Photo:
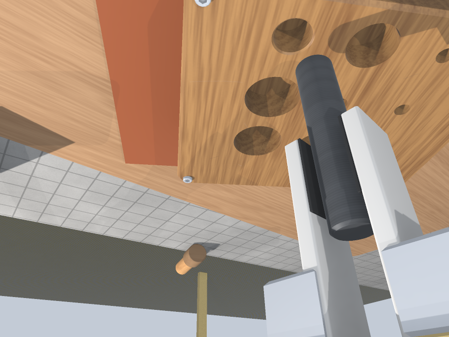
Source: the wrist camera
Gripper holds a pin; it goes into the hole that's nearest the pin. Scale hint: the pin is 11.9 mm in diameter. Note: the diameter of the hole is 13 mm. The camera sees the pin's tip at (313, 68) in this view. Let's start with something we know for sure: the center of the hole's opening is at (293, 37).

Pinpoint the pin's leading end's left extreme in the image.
(297, 72)
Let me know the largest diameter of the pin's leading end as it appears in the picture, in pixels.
33
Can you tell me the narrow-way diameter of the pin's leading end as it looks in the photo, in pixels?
24
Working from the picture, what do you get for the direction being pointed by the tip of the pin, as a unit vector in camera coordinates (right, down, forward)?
[-0.06, -0.82, 0.57]
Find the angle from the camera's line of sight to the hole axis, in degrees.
37.7
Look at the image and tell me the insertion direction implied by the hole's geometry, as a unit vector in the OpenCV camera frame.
[-0.05, -0.83, 0.56]
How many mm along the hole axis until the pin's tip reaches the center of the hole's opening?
9.3 mm
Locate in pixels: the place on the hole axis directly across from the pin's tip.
(297, 55)
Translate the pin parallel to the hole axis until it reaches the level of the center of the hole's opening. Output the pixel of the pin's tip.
(308, 49)
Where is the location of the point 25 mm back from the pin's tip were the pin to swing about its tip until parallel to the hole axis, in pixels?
(327, 127)
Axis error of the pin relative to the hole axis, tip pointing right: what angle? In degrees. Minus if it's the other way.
-0.6
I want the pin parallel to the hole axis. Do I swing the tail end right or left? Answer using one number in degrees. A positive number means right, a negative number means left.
-0.6
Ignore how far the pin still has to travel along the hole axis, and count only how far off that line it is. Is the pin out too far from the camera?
Yes
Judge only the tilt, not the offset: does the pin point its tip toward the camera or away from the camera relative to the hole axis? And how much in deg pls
0.4° away
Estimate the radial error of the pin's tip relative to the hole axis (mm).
7.8
